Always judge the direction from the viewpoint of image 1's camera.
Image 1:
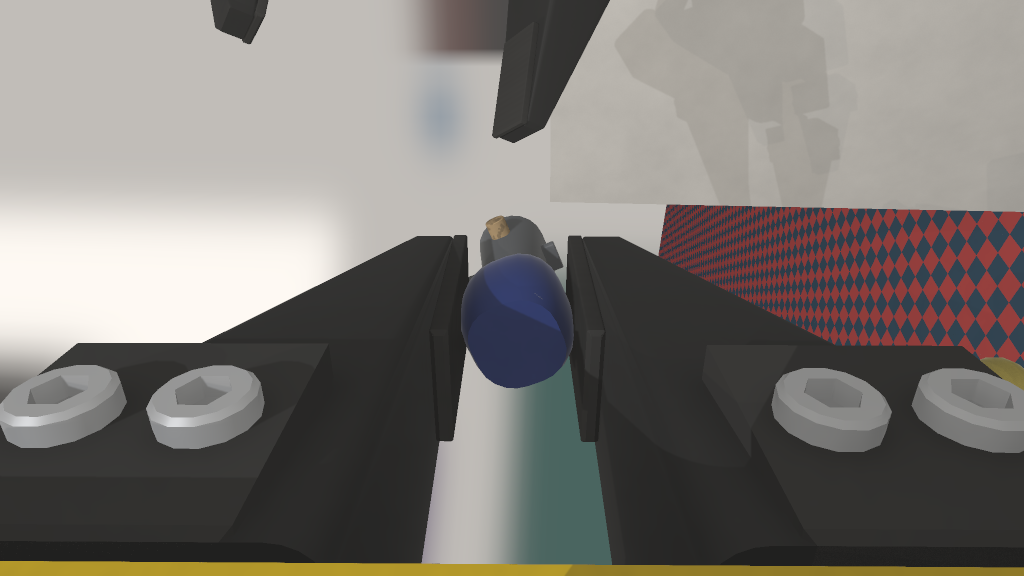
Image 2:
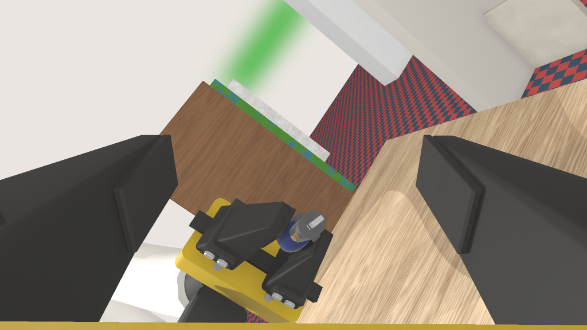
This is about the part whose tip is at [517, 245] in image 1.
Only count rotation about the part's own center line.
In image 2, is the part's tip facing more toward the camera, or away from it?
toward
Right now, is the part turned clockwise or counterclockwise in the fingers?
counterclockwise
